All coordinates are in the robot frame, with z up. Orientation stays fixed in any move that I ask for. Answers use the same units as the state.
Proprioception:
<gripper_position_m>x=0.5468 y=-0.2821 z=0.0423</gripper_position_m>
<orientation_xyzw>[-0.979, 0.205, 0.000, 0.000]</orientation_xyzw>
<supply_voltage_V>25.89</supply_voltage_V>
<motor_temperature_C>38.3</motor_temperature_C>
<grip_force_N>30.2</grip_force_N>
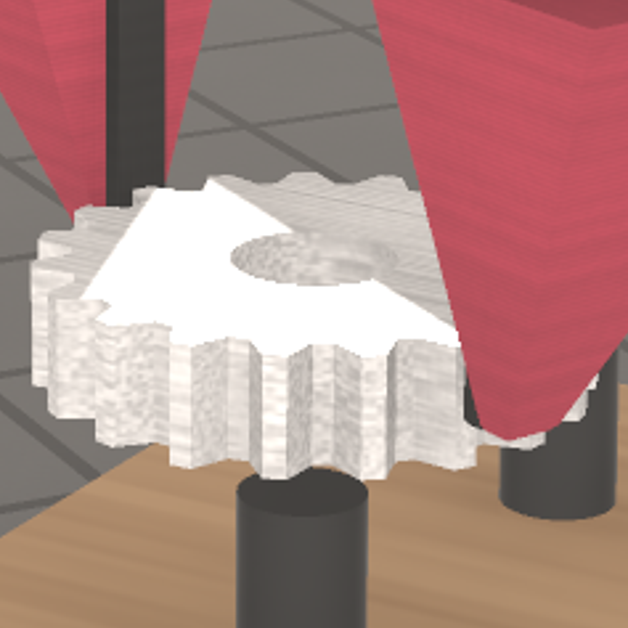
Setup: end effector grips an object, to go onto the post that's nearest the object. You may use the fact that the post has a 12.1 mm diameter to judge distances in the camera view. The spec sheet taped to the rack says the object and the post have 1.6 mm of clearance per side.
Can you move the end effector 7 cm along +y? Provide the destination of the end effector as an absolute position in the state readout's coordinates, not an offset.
x=0.5468 y=-0.2121 z=0.0423
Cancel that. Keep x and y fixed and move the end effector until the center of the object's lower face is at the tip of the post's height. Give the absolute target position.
x=0.5468 y=-0.2821 z=0.0306
